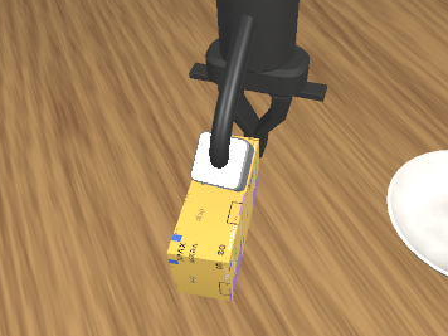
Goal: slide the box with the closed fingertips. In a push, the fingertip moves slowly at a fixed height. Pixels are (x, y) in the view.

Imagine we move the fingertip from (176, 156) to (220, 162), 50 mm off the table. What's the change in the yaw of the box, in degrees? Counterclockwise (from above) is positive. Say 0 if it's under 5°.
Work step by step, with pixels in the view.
In the view, it goes mostly right.
The center of mass is at (219, 213). Projected to the push's height, it's at (218, 196).
The push's line passes above the center of mass.
Pushing right, above the center of mass, turns it clockwise.
Answer: -19
